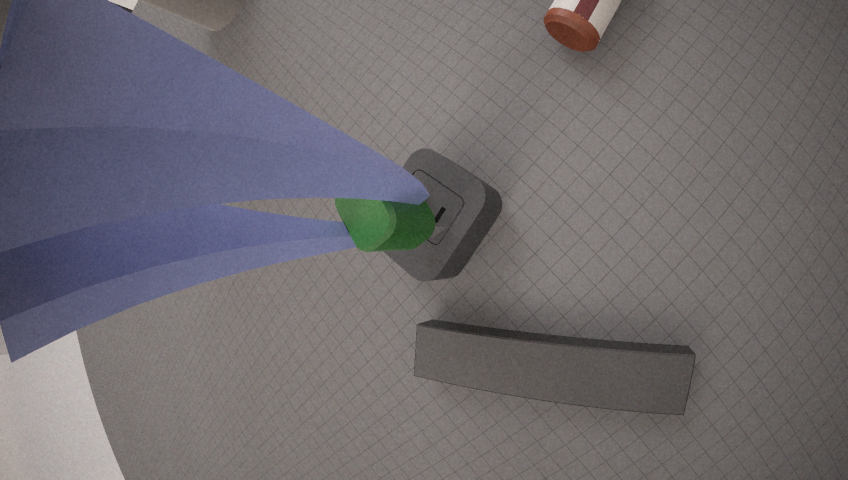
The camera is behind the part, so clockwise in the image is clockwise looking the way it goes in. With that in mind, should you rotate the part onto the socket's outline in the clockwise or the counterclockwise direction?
Rotate it in the counterclockwise direction.

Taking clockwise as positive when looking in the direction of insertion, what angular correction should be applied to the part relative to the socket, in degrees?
-21°

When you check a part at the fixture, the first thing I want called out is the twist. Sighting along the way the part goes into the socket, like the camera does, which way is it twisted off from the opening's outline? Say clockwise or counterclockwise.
clockwise

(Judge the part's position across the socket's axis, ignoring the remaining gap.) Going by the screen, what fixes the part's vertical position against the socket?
Bring it higher

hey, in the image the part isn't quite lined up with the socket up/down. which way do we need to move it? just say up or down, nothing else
up

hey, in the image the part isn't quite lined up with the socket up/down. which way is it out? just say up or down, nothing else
down

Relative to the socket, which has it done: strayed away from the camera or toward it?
toward

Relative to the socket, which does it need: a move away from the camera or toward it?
away

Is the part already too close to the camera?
Yes

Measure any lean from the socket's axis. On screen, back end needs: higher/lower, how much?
Higher, 3°
